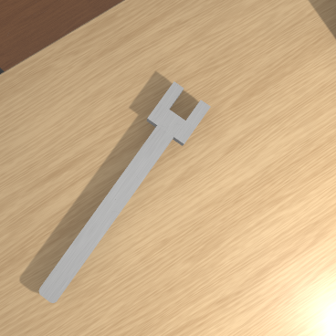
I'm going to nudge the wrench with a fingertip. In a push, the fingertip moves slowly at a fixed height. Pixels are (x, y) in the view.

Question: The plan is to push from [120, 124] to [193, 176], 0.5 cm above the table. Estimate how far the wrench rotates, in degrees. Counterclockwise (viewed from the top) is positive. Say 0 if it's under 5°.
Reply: -29
